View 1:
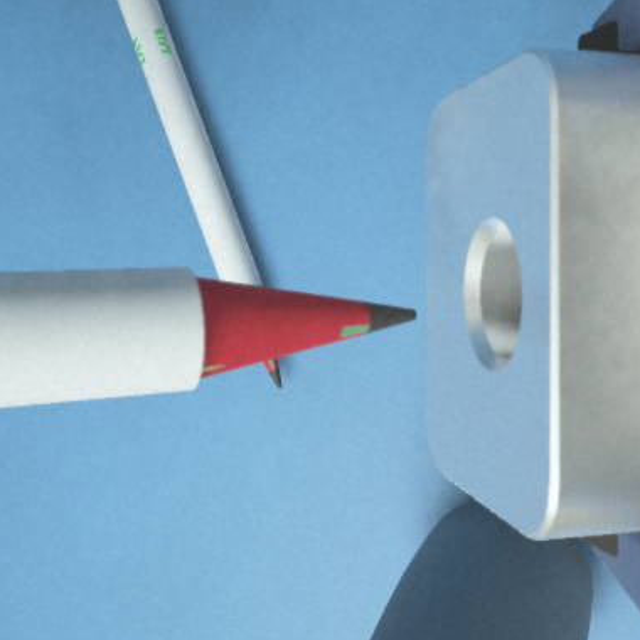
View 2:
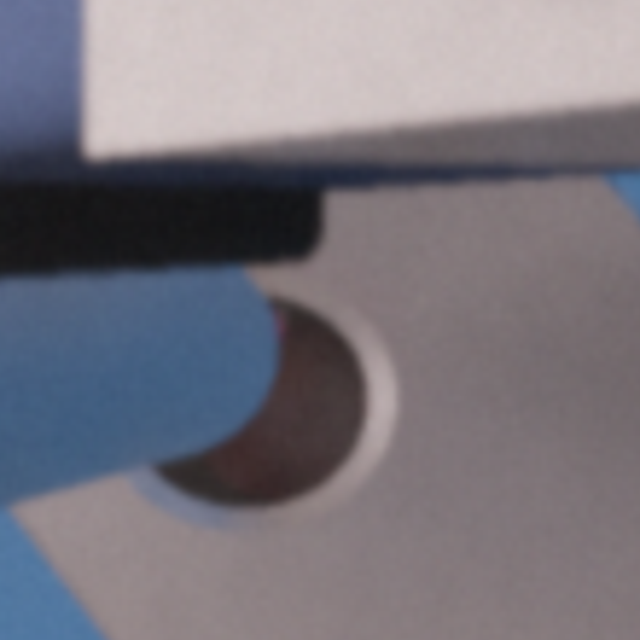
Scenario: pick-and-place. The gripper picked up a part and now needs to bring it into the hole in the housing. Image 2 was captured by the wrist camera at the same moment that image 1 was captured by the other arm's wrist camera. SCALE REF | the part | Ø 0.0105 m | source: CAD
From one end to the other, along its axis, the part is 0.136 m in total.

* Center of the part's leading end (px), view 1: (414, 314)
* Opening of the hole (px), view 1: (490, 294)
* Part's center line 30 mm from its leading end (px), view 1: (87, 334)
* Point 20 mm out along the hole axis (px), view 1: (278, 296)
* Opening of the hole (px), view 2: (242, 400)
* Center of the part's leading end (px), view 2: (278, 322)
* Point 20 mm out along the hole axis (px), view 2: (208, 392)
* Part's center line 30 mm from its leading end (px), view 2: (100, 357)
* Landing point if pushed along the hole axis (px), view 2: (286, 327)
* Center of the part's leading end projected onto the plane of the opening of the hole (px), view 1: (475, 313)

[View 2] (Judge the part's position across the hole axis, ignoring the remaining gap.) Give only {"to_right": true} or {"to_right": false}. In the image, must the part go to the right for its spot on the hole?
{"to_right": false}

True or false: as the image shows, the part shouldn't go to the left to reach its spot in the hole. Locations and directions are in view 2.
False

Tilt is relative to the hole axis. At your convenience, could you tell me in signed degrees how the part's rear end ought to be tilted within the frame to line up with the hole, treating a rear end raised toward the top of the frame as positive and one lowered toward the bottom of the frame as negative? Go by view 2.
+5°

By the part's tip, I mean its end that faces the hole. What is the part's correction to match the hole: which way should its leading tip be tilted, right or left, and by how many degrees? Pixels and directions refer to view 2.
Left, 10 degrees

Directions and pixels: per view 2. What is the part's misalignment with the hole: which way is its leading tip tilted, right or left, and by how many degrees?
Right, 10 degrees

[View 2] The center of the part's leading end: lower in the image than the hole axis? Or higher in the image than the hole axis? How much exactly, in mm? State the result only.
Higher, 4 mm
